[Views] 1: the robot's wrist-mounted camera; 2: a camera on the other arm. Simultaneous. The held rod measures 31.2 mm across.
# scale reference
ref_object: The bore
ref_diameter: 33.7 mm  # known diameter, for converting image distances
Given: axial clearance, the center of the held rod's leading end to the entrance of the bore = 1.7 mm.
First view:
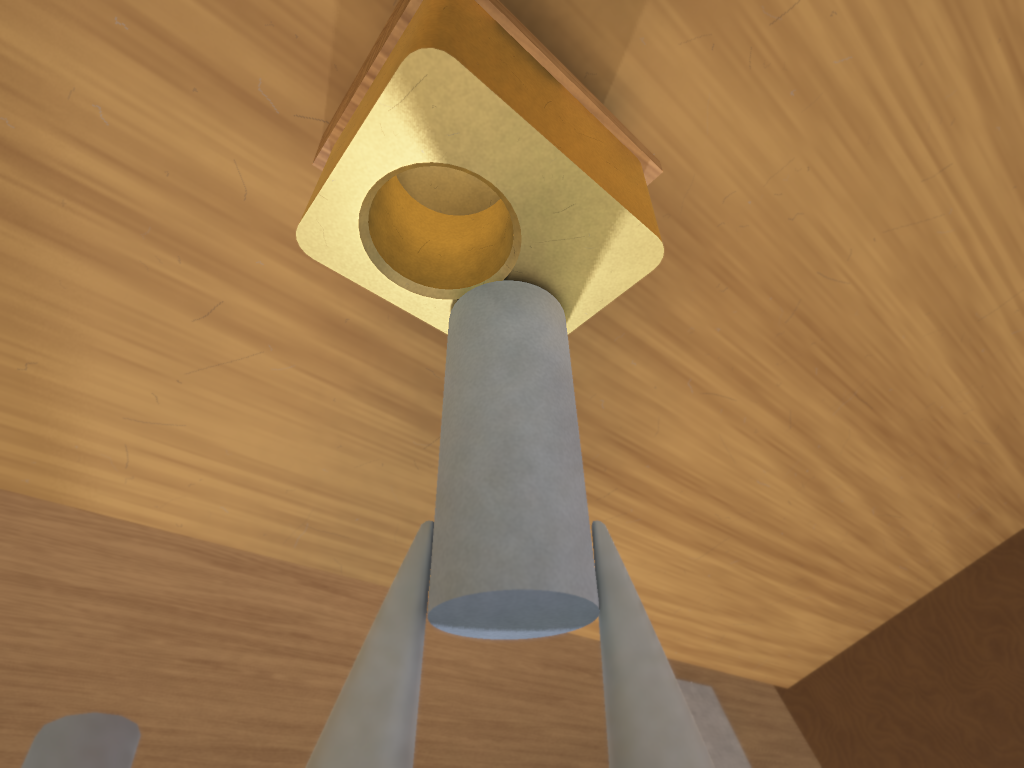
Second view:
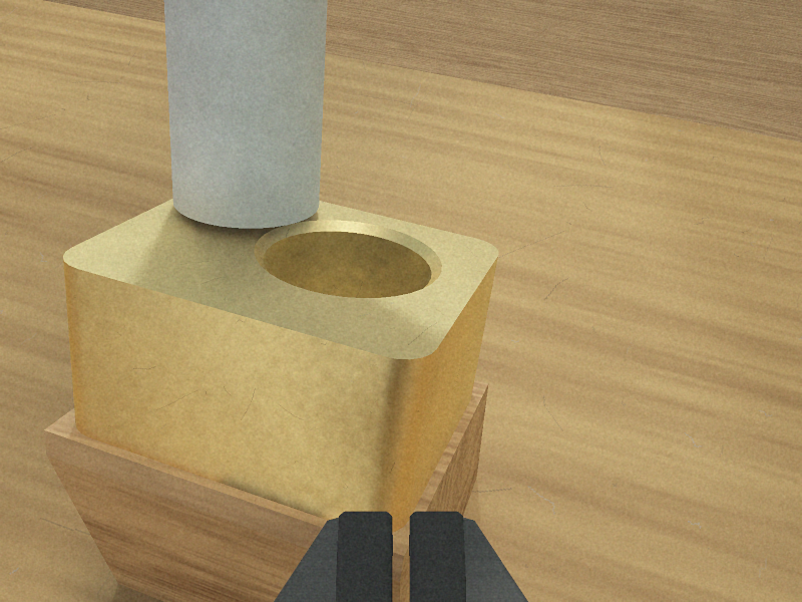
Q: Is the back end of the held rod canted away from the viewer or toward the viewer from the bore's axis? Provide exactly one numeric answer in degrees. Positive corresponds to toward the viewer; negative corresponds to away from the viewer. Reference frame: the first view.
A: -1
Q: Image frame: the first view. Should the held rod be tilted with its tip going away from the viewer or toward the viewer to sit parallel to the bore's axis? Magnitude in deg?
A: Away, 1 degree
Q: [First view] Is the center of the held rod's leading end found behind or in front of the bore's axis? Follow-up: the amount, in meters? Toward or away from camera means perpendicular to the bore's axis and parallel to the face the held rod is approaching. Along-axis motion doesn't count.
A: Behind, 0.0242 m
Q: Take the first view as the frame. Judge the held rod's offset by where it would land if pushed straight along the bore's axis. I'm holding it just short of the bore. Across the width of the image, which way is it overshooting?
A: To the right.
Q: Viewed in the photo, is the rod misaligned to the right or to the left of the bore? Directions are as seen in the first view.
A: Right
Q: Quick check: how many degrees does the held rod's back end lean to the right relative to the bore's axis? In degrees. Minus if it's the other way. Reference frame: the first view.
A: 2
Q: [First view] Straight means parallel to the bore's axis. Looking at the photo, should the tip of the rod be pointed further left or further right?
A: It should be pointed further right.
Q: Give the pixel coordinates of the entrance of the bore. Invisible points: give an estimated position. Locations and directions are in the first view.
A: [441, 238]
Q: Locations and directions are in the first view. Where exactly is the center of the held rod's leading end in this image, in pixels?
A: [507, 325]
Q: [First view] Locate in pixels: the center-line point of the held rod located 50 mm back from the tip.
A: [511, 495]
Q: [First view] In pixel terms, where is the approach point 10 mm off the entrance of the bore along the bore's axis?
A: [436, 266]
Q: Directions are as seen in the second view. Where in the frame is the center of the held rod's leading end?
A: [247, 201]
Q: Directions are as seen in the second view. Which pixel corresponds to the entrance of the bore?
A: [349, 255]
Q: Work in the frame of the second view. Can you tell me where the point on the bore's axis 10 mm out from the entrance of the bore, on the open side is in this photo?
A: [353, 208]
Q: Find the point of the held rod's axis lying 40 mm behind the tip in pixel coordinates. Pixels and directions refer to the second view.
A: [246, 8]
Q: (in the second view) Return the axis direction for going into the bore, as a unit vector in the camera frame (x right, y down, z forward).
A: [-0.12, 0.89, 0.44]
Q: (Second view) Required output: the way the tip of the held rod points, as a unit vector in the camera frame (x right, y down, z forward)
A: [-0.08, 0.89, 0.44]
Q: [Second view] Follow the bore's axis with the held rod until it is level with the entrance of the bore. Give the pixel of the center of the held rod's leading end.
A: [247, 208]
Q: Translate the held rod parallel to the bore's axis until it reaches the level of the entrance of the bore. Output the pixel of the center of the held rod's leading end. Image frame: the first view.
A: [507, 321]
